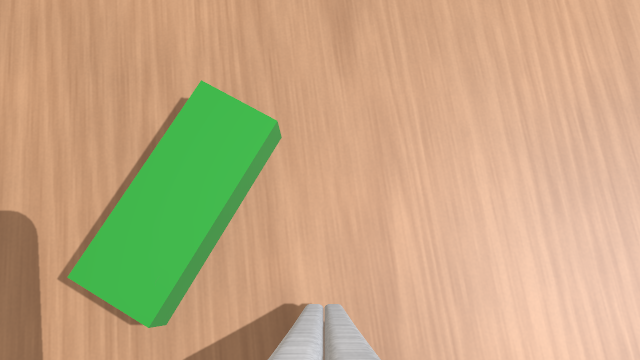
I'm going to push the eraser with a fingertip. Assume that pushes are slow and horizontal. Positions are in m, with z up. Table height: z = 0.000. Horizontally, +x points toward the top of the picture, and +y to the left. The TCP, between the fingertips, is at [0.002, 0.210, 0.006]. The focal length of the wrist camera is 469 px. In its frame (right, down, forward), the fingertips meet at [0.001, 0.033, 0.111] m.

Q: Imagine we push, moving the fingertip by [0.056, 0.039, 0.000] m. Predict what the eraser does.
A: It slides, and turns counterclockwise by about 35° (seen from above).

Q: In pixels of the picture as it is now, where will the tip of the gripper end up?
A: [178, 100]

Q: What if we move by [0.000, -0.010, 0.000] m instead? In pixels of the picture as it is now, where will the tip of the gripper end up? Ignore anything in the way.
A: [365, 320]
